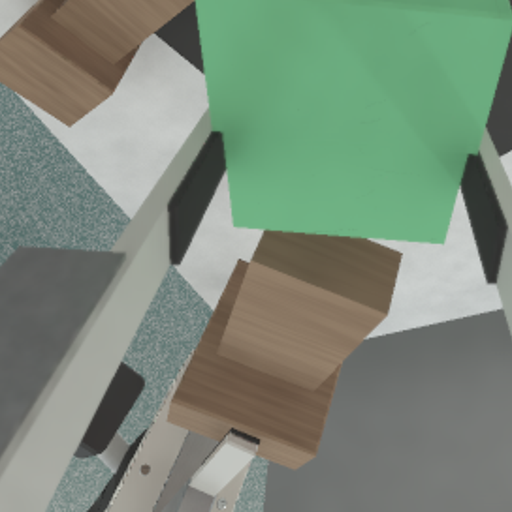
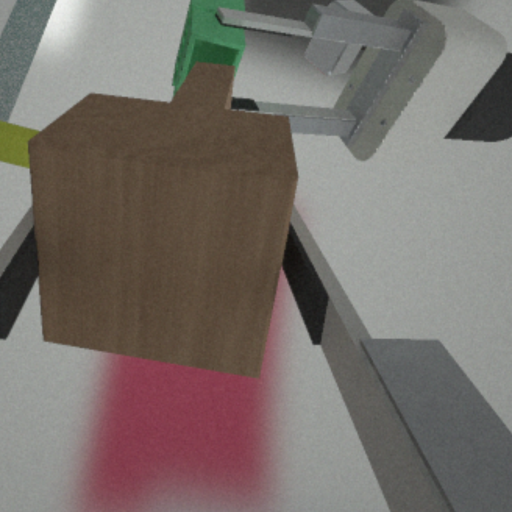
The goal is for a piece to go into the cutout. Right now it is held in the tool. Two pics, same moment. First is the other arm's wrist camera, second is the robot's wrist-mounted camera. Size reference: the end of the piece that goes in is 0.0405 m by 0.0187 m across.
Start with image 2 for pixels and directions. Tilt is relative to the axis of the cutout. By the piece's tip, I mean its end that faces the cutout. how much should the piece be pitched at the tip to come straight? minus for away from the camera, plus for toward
+15.3°

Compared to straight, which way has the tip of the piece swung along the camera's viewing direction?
Away from the camera

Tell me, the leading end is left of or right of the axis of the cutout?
right

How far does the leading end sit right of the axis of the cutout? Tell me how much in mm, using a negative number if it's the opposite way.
3.3

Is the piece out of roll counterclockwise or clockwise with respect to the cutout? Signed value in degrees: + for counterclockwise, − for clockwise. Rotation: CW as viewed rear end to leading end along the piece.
10.6

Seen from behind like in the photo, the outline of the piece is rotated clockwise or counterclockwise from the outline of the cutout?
counterclockwise

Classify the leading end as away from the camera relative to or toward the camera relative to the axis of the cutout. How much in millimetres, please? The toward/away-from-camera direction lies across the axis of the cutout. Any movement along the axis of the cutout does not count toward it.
toward, 1.8 mm

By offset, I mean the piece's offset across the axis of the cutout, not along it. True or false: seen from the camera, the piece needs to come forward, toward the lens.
False

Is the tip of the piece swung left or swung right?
It's swung right.
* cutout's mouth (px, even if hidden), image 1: (344, 190)
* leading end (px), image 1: (330, 256)
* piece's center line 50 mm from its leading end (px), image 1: (295, 314)
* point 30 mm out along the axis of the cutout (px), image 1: (339, 257)
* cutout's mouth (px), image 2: (206, 81)
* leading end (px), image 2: (211, 104)
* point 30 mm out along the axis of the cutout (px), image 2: (204, 112)
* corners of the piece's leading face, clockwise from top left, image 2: (196, 61), (235, 66), (226, 144), (190, 140)
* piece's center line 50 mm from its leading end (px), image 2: (198, 141)
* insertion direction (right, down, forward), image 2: [0.03, -0.63, 0.78]
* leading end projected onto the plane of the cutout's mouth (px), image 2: (212, 78)
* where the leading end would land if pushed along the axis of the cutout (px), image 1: (334, 197)

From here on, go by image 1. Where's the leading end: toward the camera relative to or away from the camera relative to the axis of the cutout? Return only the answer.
toward

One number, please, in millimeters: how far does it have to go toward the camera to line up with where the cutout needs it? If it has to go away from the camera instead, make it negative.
-2.7 mm
